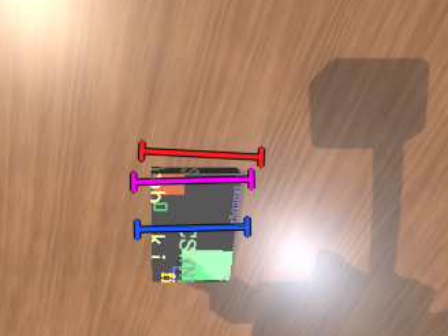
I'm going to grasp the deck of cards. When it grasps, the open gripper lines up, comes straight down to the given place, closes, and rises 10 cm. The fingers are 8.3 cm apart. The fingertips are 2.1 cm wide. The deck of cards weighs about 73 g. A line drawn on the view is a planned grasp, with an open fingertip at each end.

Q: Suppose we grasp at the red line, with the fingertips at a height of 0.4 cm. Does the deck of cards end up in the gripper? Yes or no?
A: No
